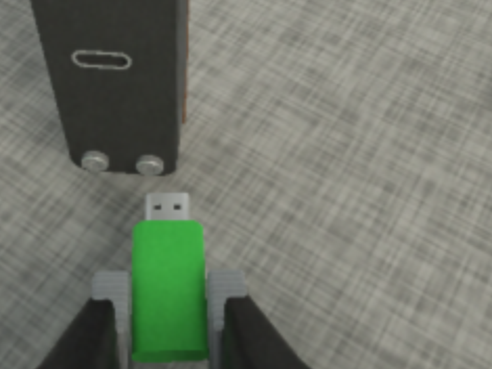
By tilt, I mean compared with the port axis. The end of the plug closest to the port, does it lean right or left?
It leans left.
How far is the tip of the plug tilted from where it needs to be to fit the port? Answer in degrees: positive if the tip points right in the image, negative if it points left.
-6°
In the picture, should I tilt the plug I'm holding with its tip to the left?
No
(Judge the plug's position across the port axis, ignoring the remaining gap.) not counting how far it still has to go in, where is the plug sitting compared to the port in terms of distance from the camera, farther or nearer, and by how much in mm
farther, 27 mm
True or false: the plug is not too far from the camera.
False
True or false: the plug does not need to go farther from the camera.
True
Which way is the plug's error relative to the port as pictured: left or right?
Right
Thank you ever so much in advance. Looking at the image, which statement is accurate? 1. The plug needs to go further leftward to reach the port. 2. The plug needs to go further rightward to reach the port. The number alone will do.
1
